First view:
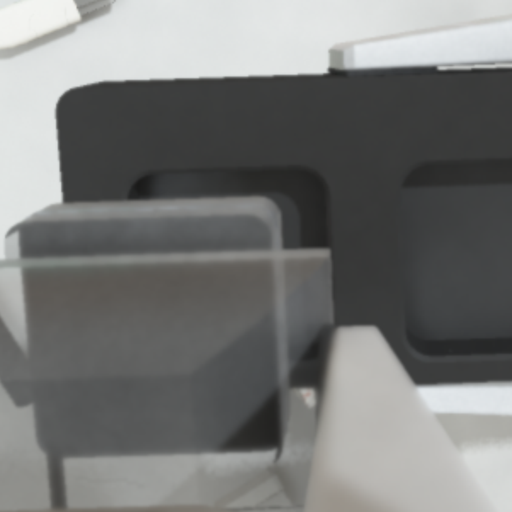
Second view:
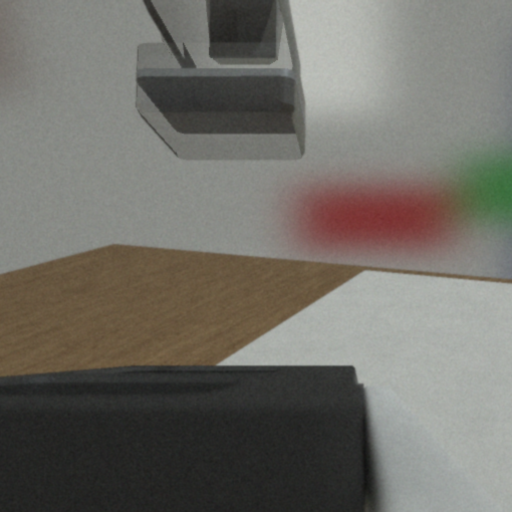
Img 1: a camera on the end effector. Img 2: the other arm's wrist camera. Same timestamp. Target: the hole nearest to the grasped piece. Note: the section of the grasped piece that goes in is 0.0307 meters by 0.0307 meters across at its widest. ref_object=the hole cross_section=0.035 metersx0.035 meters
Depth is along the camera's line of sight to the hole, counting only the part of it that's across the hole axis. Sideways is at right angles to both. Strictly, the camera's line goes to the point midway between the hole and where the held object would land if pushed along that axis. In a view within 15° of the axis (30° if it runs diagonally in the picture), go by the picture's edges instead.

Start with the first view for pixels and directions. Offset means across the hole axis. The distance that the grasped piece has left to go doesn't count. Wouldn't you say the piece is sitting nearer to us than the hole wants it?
Yes
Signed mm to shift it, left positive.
-4.4 mm
